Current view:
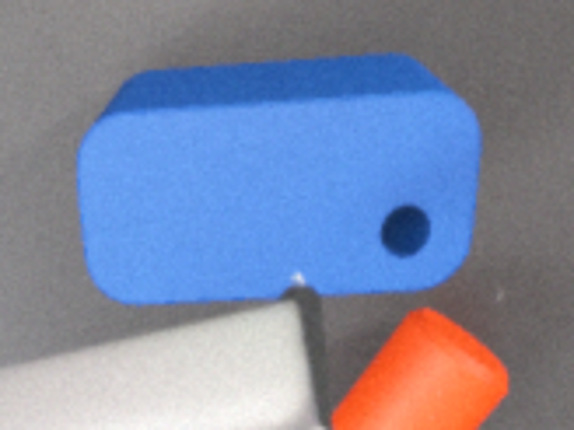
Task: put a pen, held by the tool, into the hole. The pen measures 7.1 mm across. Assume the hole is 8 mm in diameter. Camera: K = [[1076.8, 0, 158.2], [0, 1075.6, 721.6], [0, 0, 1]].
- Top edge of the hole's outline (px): [408, 204]
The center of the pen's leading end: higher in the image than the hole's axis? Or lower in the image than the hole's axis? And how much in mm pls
4.6 mm lower
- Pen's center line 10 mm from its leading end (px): [298, 308]
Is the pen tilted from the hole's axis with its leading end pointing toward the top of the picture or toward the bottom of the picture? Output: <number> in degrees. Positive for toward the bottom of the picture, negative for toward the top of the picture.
-12
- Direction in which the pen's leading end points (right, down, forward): [0.06, -0.75, 0.65]
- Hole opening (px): [405, 231]
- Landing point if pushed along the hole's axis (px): [294, 259]
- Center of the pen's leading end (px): [297, 276]
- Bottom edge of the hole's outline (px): [401, 258]
